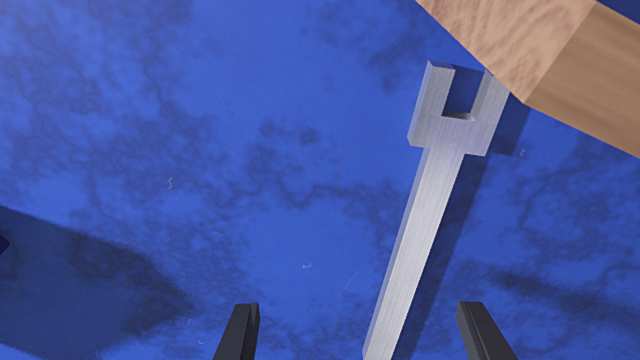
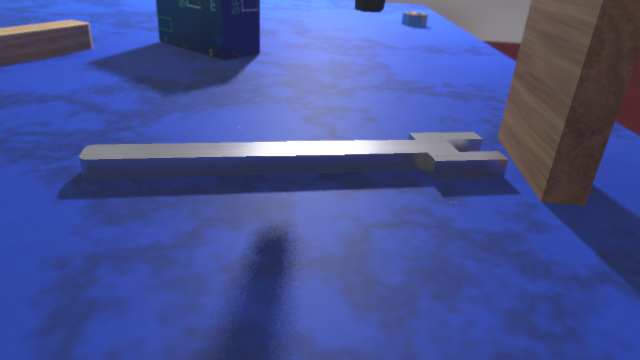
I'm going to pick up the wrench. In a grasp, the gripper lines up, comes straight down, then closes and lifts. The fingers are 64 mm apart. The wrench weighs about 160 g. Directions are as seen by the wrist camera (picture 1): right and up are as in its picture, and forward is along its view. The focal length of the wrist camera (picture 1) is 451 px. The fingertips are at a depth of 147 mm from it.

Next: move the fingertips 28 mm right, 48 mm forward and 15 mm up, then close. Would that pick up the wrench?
No.

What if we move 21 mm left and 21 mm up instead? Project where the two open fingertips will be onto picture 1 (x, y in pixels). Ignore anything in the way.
[195, 244] and [392, 242]

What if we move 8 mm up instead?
[259, 286] and [456, 284]
